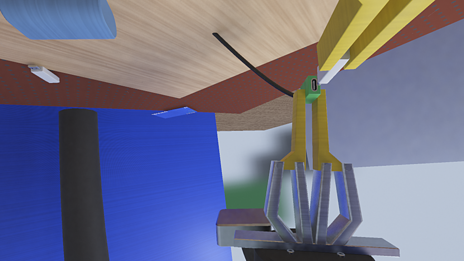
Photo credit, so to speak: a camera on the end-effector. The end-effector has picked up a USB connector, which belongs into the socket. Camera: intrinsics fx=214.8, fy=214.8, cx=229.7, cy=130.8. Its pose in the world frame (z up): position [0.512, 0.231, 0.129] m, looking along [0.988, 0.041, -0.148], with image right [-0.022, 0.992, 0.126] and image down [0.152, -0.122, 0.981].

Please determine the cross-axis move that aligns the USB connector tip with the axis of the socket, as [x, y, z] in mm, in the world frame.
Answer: [-0.1, 1.6, -1.7]

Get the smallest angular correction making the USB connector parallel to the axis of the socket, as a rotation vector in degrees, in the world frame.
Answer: [0, 0, 0]

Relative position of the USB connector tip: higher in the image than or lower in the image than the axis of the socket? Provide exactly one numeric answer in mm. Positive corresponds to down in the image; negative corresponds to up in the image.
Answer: +2

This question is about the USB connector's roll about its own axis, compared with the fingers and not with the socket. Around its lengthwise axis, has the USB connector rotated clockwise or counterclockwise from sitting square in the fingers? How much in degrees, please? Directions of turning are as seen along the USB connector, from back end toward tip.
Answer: clockwise, 3°

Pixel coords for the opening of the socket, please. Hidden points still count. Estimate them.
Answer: [314, 84]

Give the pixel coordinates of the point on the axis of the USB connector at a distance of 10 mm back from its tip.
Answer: [323, 73]

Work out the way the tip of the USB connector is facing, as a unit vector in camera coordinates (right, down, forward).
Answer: [0.08, 0.17, 0.98]

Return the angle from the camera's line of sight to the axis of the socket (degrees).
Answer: 27°

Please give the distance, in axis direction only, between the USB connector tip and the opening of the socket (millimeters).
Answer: 13 mm

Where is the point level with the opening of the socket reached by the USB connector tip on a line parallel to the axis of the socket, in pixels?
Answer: [312, 87]
